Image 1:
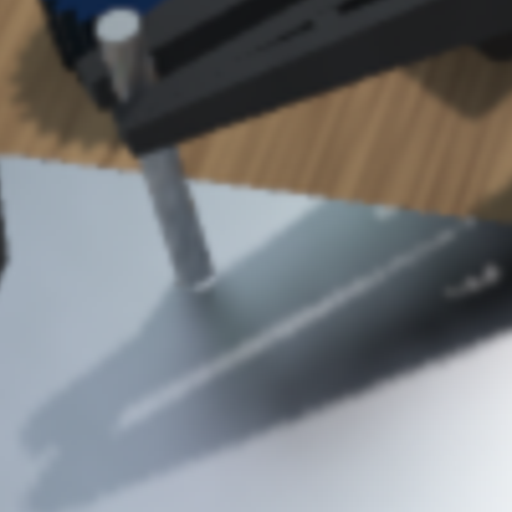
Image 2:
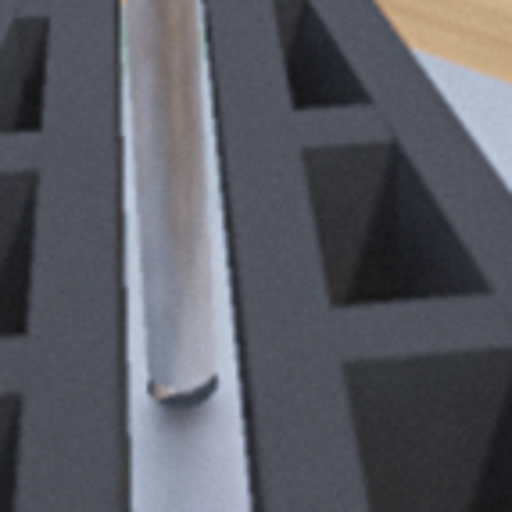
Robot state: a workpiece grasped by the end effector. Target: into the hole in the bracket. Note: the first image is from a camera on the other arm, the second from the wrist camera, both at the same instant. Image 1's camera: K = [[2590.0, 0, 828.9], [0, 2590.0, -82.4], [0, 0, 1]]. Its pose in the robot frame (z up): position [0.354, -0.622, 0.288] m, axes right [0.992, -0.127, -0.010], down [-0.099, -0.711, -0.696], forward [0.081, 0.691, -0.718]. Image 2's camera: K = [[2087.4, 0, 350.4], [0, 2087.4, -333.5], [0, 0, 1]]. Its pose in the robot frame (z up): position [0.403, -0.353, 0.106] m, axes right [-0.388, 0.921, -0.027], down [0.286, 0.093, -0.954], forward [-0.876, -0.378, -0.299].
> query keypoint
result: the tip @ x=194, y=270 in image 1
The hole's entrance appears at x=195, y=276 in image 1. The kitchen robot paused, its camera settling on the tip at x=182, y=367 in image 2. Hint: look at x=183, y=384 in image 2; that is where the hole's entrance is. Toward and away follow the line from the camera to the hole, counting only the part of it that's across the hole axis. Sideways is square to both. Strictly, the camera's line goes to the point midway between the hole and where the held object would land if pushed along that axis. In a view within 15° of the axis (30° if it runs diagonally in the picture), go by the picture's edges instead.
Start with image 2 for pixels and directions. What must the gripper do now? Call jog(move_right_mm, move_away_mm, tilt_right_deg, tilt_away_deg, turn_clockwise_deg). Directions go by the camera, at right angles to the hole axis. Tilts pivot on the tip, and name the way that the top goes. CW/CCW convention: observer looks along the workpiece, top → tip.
jog(0.0, 0.1, 0, 0, 0)
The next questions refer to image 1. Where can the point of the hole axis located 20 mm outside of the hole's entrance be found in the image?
x=165, y=180
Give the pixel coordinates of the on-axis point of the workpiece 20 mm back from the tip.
x=163, y=172
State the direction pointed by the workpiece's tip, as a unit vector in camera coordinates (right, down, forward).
[0.01, 0.70, 0.72]
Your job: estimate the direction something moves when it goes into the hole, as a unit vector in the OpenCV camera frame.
[0.01, 0.70, 0.72]
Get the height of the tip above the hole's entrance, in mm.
1
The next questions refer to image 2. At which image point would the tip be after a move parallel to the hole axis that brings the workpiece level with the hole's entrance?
x=183, y=384
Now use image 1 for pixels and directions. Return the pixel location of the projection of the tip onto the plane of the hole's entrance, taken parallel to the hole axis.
x=196, y=276
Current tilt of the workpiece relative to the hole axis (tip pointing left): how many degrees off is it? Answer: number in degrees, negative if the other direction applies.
0
